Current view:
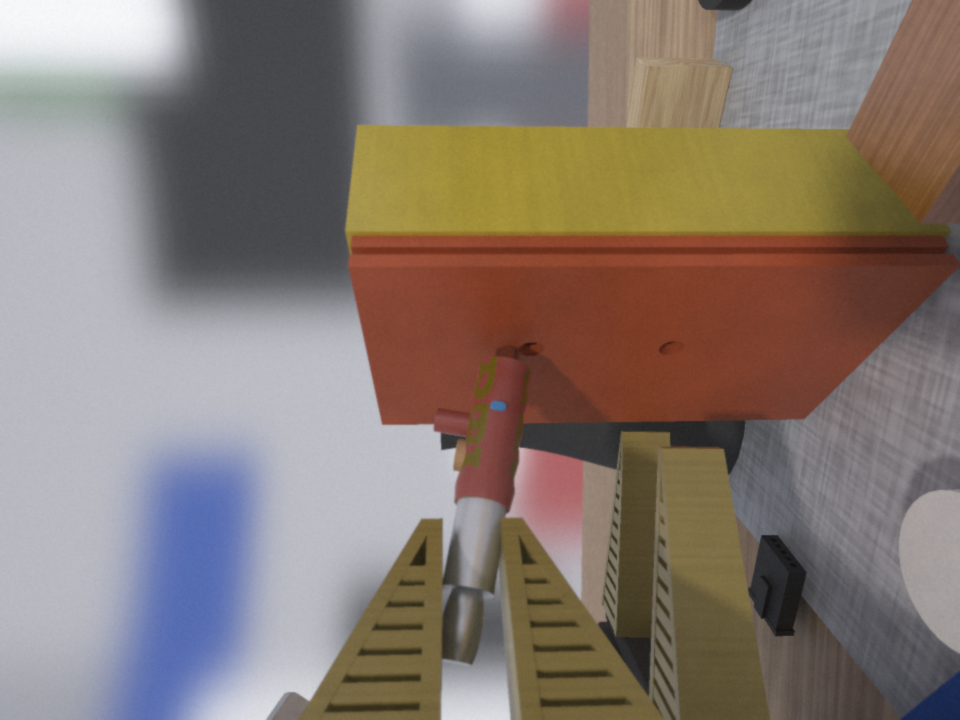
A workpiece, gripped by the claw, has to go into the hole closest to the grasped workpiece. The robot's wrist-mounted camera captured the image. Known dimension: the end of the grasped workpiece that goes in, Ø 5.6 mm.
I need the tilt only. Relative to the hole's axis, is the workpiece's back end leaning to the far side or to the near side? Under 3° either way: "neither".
neither

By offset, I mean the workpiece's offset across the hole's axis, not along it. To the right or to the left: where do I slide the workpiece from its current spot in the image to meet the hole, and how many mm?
To the right, 5.7 mm

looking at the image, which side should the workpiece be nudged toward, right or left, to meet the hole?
right

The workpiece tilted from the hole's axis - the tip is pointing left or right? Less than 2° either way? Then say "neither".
Right

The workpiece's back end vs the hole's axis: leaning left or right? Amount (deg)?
11° left
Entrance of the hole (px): (531, 349)
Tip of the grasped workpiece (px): (507, 352)
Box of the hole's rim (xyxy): [518, 342, 543, 356]
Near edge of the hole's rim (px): (530, 342)
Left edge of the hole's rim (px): (518, 350)
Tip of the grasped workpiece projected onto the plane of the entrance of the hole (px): (507, 349)
